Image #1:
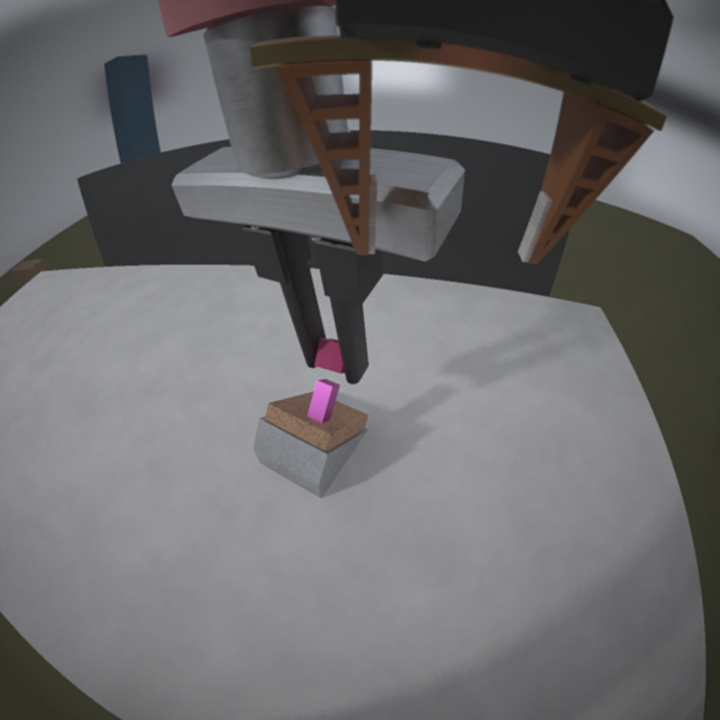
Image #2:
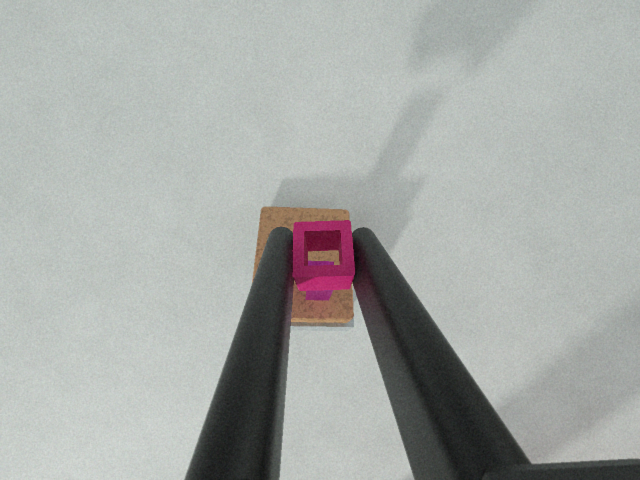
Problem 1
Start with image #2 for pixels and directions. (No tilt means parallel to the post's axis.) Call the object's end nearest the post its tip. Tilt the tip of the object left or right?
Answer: Left

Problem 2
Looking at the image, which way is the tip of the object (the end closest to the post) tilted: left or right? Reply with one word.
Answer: right
